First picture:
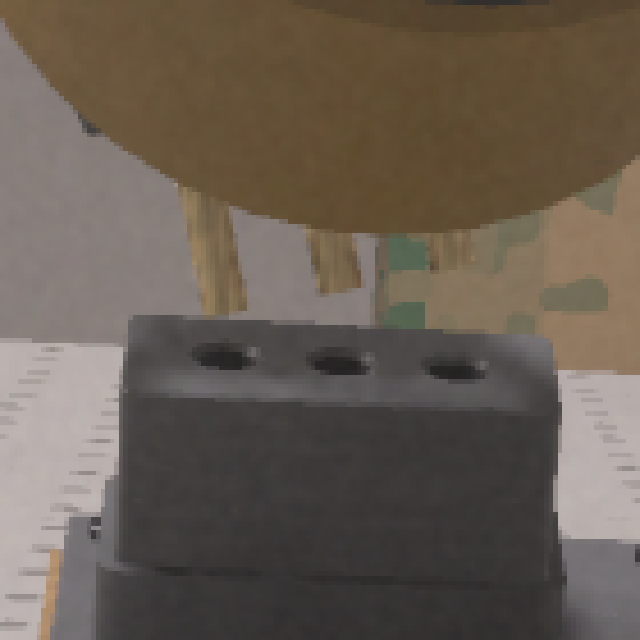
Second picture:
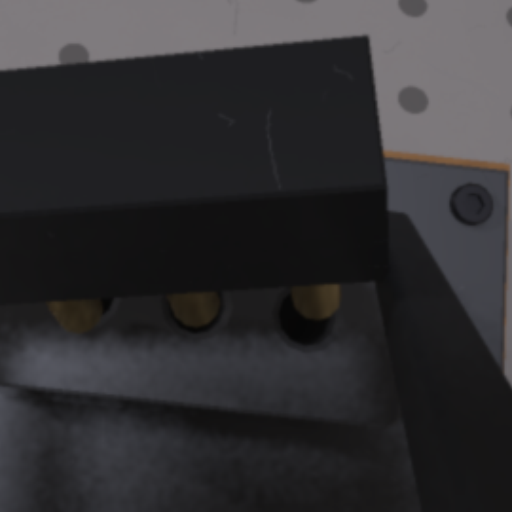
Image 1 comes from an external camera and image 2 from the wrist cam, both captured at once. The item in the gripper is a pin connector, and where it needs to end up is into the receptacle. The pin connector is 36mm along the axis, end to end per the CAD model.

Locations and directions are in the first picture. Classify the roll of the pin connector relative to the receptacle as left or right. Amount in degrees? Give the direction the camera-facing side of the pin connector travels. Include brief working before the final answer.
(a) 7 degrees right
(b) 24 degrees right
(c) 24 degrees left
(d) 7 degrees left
Across its leading end, its midline runs from x=206, y=317 to x=473, y=264
Matched to the receptacle, that would run from x=205, y=316 to x=475, y=265
So it's rolled about 7° right
So: a

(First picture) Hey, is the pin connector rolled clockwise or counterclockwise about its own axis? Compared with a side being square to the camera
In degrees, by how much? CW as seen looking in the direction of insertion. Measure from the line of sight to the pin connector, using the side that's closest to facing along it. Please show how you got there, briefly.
Across its leading end, its midline runs from x=206, y=317 to x=473, y=264
Square to the camera, that would run from x=205, y=316 to x=475, y=265
So it's rolled about 6° counterclockwise
So: Counterclockwise, 6 degrees

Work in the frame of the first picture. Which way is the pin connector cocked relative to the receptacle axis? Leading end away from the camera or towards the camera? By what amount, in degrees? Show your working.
If it were straight, the pin connector would be seen about 69° from end-on
It's seen about 87° from end-on
Its back end leans 87 - 69 = 18° away from the camera, so its leading end points towards the camera
So: Towards, 18 degrees

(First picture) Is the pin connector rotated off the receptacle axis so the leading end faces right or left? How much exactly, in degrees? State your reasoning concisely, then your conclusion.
Leading end at x=340, y=290
10 mm back along its center line: x=322, y=195
If it were straight, that would be at x=346, y=199
The difference has a component of 24.4 px left
At about 9.78 px/mm, that's 24.4 / 9.78 = 2.5 mm
Its back end leans asin(2.5 / 10) = 14° that way, so its leading end points right
So: Right, 14 degrees

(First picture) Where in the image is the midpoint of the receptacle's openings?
x=342, y=361

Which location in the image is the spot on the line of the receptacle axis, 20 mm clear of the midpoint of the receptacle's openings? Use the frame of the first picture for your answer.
x=352, y=180

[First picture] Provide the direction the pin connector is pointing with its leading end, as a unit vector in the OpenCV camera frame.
[0.18, 0.97, 0.15]

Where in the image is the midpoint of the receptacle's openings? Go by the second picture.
x=197, y=304

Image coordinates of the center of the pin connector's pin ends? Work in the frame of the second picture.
x=196, y=303

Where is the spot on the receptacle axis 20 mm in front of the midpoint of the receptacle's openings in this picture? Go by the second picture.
x=212, y=297

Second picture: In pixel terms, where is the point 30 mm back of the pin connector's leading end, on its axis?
x=139, y=163

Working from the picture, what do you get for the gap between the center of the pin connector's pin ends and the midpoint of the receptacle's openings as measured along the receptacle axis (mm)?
8.0 mm

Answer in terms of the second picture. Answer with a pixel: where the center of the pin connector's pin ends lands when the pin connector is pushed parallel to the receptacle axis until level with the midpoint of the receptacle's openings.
x=191, y=306

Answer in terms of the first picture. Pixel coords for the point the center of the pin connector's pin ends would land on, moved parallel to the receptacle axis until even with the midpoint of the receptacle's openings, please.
x=336, y=362

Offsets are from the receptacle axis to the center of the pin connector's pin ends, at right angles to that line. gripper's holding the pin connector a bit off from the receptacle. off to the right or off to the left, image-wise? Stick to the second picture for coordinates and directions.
to the left
